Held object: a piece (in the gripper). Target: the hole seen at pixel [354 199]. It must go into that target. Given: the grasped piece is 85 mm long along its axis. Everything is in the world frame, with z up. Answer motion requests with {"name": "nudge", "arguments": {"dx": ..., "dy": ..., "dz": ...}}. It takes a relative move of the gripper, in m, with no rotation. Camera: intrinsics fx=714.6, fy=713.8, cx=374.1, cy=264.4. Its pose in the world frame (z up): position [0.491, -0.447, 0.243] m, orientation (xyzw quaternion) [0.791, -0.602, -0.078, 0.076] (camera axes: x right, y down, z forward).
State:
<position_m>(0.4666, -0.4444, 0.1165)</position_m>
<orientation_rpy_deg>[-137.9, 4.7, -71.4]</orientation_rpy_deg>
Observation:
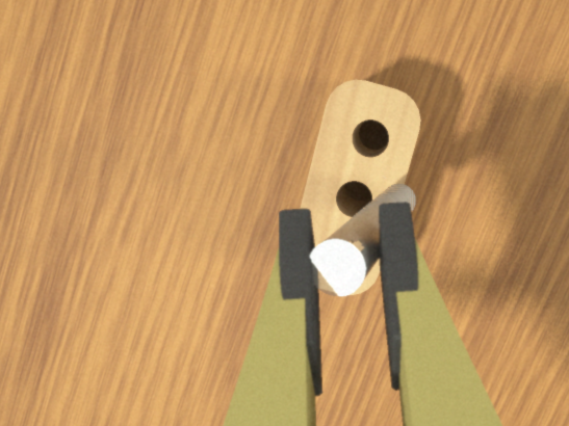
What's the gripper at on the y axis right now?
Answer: -0.4444
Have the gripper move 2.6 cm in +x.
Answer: {"name": "nudge", "arguments": {"dx": 0.0260, "dy": 0.0000, "dz": 0.0000}}
